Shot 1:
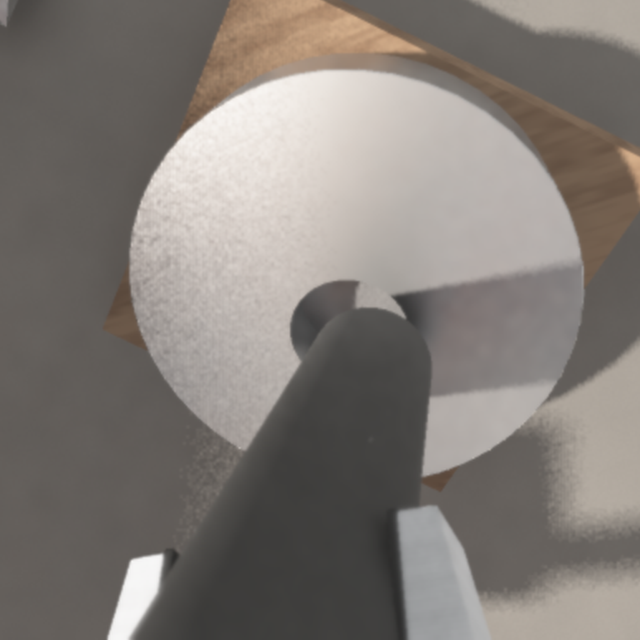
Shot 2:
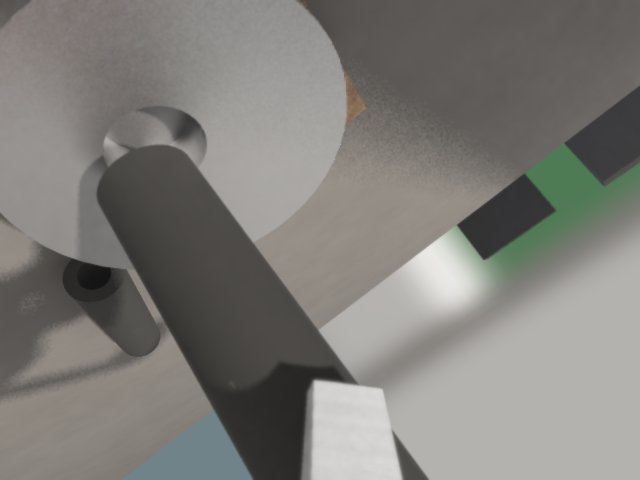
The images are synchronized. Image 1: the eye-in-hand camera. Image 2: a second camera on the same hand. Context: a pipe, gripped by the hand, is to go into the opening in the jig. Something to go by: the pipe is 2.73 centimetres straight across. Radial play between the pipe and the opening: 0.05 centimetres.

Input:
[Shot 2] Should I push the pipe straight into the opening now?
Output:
Not yet. Tilt the pipe's rear end 12 deg left and 4 deg closer to the camera, pivoting on its leading end. Shift the pipe 5 mm right and 4 mm closer to the camera. Then push it straight in.
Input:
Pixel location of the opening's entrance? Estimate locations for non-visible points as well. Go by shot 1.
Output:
[348, 334]
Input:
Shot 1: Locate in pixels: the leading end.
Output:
[370, 366]
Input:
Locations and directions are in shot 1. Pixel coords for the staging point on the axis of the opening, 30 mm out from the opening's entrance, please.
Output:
[334, 407]
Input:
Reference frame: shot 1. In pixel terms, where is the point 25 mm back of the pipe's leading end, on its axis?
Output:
[355, 408]
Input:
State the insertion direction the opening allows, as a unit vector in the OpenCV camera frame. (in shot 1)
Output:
[0.16, -0.37, 0.91]
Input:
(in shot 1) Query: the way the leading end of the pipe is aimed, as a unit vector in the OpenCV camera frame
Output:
[0.21, -0.16, 0.96]
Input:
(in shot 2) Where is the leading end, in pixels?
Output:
[148, 185]
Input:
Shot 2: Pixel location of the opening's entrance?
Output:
[157, 149]
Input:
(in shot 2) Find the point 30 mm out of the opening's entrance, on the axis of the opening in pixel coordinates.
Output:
[182, 223]
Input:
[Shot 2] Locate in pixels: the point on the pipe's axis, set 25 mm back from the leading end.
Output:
[190, 248]
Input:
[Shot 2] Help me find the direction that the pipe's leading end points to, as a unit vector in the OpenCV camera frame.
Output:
[-0.58, -0.69, 0.43]
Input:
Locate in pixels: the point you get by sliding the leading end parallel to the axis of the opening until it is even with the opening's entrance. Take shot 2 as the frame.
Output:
[142, 163]
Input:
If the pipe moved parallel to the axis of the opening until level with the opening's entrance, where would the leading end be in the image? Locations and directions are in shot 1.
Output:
[373, 345]
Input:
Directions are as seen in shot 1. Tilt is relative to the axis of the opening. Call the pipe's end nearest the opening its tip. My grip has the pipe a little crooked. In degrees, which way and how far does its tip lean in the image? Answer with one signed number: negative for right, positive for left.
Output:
-4°
